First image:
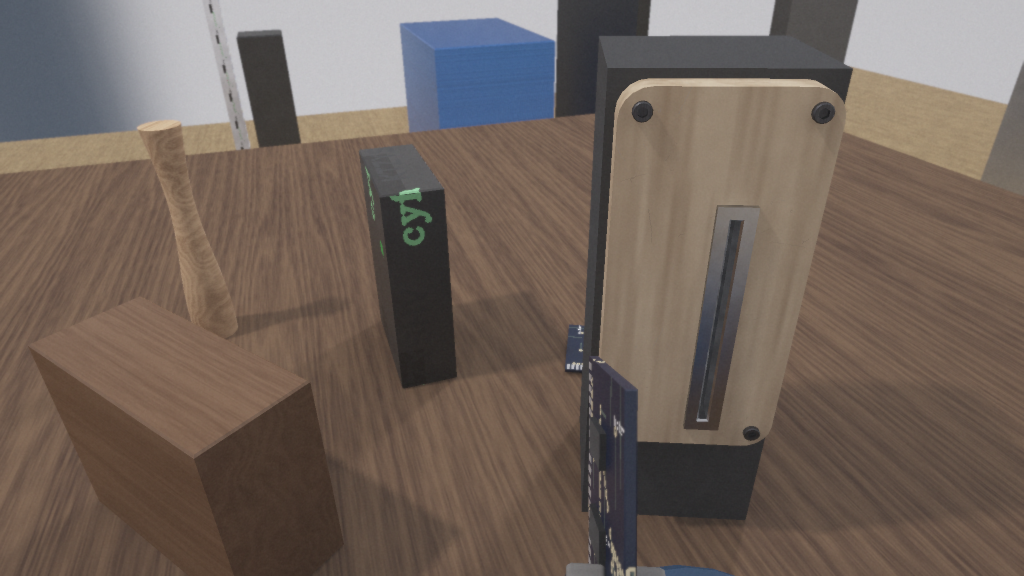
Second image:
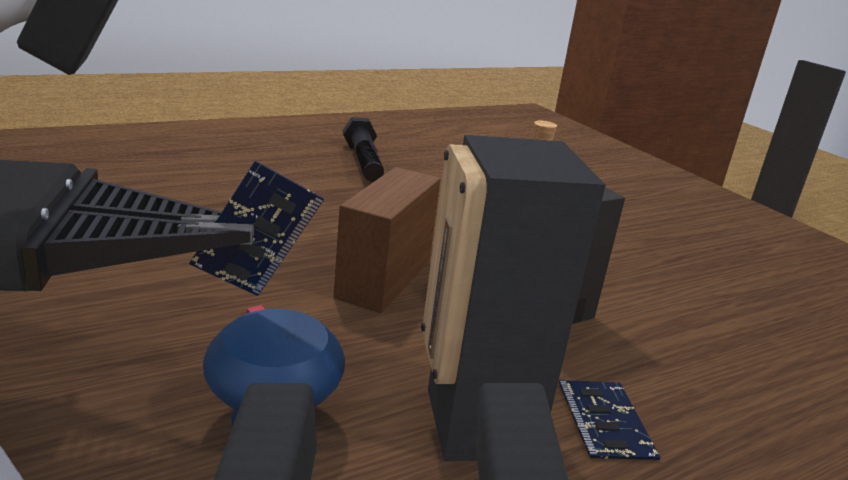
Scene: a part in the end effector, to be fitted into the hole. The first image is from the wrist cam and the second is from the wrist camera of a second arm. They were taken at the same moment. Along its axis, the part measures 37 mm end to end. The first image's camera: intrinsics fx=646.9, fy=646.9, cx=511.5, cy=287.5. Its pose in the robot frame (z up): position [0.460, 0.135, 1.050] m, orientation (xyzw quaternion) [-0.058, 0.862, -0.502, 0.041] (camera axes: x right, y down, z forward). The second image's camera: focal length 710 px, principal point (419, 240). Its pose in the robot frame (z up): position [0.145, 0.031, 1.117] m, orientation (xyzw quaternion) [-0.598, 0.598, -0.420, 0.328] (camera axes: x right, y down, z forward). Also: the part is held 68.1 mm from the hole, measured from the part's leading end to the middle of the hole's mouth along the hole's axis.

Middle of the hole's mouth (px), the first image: (718, 329)
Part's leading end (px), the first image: (592, 529)
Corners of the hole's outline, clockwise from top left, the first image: (731, 222), (741, 223), (706, 419), (698, 419)
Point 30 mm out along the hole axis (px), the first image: (744, 402)
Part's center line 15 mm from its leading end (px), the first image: (604, 565)
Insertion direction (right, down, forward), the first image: [0.08, -0.49, 0.87]
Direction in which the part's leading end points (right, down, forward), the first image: [0.00, 0.00, 1.00]
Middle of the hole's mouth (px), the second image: (438, 290)
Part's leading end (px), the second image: (290, 248)
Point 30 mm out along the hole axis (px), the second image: (373, 288)
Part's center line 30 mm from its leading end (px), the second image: (235, 220)
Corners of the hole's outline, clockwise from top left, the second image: (446, 229), (446, 231), (430, 347), (429, 344)
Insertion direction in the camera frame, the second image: [0.98, 0.04, 0.17]
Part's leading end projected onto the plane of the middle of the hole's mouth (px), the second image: (427, 253)
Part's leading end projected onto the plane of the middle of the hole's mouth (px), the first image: (584, 322)

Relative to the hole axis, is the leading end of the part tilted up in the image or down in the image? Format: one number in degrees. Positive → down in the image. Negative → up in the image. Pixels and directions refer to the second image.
24

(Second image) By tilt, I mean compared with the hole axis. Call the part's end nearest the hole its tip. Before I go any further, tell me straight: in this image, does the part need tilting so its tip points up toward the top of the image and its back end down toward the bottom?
Yes

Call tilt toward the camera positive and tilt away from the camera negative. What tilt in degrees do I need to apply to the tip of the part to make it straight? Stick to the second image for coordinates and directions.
+19°

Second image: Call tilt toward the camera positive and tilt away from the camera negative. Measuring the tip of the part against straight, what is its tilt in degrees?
-19°

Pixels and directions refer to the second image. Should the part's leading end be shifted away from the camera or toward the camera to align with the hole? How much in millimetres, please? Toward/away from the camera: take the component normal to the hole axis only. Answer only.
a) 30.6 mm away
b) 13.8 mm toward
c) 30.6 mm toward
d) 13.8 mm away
c

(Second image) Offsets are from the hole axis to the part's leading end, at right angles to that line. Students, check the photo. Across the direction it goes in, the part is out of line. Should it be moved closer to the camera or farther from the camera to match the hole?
Closer
